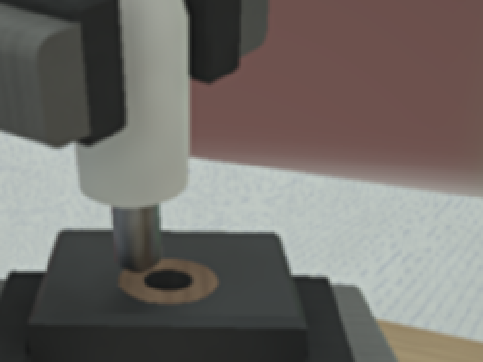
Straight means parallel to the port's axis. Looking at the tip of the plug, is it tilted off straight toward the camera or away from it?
Away

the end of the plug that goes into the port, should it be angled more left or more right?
left

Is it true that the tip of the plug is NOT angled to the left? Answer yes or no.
yes

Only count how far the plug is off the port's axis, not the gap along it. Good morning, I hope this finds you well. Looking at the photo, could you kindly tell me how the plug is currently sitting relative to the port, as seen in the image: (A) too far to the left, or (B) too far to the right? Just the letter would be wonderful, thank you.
A

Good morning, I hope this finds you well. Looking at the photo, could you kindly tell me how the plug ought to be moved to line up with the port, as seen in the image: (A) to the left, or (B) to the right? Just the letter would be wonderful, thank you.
B

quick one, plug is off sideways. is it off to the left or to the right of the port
to the left
